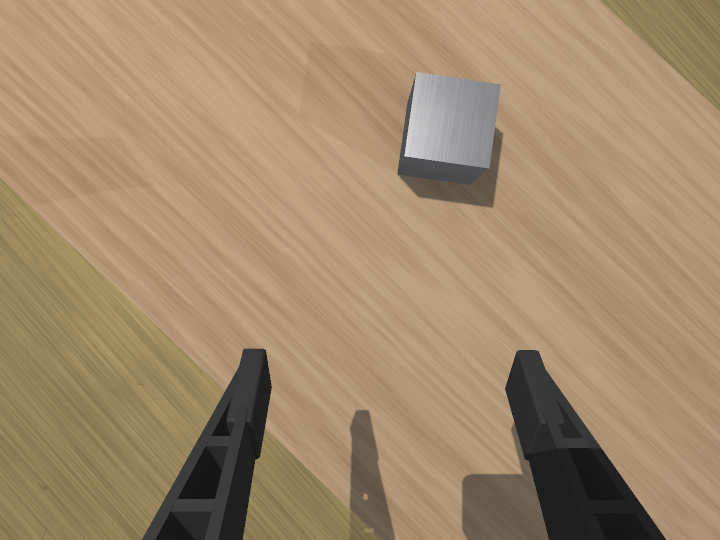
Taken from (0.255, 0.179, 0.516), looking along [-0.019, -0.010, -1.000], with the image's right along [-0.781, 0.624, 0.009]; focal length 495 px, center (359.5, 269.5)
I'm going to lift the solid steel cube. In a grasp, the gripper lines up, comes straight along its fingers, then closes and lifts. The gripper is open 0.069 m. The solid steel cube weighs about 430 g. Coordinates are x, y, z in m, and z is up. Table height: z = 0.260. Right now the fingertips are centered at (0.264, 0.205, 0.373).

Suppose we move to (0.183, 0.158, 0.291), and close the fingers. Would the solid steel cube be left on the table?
No.

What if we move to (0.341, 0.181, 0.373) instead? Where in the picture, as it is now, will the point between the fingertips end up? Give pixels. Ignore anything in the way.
(124, 472)

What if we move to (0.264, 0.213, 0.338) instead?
(396, 367)
